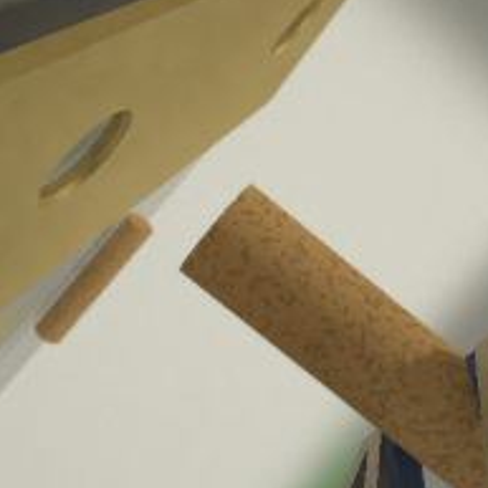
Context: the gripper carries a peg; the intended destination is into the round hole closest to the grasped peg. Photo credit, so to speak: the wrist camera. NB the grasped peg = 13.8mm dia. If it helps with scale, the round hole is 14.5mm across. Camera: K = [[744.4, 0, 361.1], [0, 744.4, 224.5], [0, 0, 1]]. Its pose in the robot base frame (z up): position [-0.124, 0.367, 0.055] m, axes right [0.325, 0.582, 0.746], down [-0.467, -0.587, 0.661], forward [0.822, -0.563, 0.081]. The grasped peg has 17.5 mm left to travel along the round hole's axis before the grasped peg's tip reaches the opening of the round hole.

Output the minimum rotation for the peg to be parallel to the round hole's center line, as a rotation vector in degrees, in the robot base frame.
[2, -1, 0]
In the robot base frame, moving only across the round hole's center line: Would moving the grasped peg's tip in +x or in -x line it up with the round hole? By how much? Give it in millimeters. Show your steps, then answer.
Move down in the image ≈ 4.1 mm, along [-0.68, -0.73, 0.00]
Move away from the camera ≈ 2.4 mm, along [0.73, -0.68, 0.00]
x: 4.1 × -0.68 + 2.4 × 0.73 = -1.0 mm
=> -x, 1.0 mm
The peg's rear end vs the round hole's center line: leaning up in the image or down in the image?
up
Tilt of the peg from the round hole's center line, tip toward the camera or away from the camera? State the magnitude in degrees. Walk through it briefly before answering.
If it were straight, the peg would be seen about 86° from end-on
It's seen about 86° from end-on
Its rear end leans 86 - 86 = 0°
=> 0 degrees
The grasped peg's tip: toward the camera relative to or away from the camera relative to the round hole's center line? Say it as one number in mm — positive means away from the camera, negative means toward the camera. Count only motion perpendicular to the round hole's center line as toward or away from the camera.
-2.4
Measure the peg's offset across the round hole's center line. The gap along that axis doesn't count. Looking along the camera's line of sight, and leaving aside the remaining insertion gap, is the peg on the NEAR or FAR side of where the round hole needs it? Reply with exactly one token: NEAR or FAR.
NEAR
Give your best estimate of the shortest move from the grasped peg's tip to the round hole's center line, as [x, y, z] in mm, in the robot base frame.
[-1.0, -4.6, 0.0]
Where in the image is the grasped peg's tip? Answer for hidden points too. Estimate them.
(215, 226)
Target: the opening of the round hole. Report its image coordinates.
(86, 159)
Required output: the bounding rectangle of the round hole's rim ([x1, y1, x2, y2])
[42, 115, 127, 202]
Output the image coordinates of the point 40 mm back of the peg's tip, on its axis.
(462, 425)
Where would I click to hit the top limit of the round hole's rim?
(126, 116)
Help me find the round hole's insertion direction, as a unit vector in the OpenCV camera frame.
[-0.75, -0.66, -0.08]
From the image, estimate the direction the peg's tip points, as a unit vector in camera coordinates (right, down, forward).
[-0.77, -0.63, -0.08]
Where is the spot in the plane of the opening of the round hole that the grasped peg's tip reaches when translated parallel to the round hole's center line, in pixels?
(106, 131)
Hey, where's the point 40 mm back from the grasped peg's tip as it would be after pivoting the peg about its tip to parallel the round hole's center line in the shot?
(454, 434)
